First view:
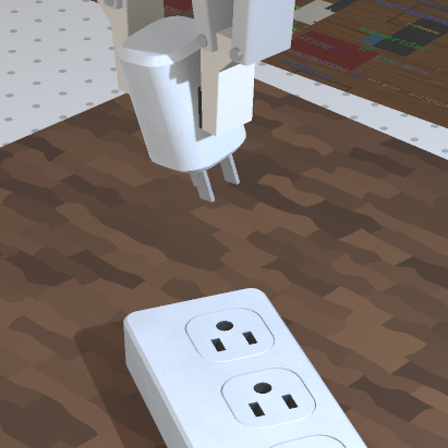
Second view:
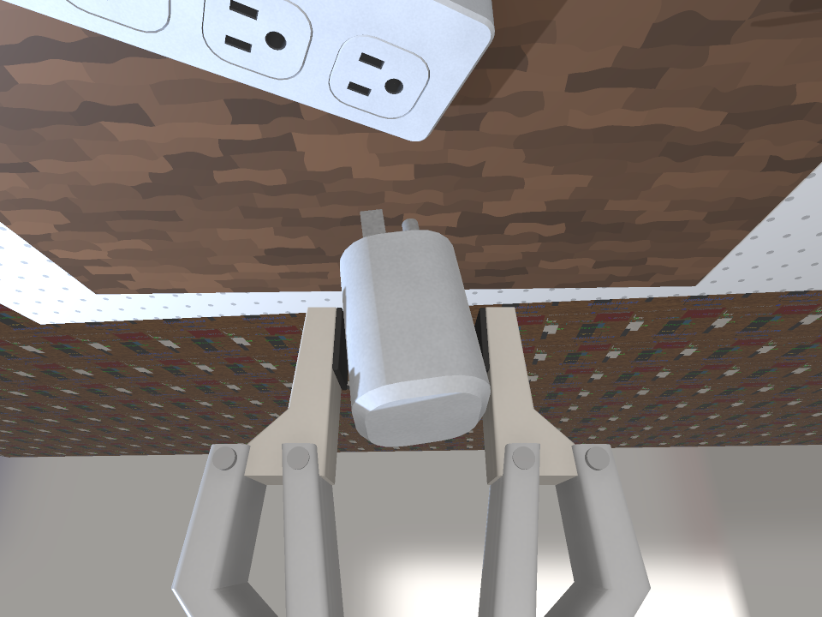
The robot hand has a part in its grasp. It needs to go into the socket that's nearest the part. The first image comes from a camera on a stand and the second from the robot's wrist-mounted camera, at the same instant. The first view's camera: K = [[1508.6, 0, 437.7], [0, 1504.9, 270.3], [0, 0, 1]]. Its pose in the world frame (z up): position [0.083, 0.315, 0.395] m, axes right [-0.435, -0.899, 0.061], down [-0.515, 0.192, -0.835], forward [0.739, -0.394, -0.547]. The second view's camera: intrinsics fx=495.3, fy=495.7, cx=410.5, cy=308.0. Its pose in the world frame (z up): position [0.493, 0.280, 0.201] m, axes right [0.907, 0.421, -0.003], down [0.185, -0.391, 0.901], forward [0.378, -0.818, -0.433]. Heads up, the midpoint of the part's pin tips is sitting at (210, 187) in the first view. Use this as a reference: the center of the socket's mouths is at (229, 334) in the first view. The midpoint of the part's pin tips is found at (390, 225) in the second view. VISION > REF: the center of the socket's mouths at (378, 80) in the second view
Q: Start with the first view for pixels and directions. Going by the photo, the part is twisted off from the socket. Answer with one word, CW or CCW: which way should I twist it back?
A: CW
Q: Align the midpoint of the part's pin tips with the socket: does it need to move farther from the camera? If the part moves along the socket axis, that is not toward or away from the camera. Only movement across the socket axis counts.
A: no
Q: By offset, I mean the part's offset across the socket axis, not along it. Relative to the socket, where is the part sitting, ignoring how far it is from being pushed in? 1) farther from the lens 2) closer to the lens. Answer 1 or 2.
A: 1
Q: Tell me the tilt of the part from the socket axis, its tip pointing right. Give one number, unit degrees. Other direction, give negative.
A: +13.1
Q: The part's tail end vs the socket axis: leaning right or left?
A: left
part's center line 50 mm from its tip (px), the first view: (174, 66)
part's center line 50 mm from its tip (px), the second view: (415, 375)
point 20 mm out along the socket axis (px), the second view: (377, 122)
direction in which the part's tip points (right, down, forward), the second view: [-0.15, -0.80, 0.58]
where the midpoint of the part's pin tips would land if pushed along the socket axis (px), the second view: (393, 73)
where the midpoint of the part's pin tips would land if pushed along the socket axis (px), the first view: (214, 331)
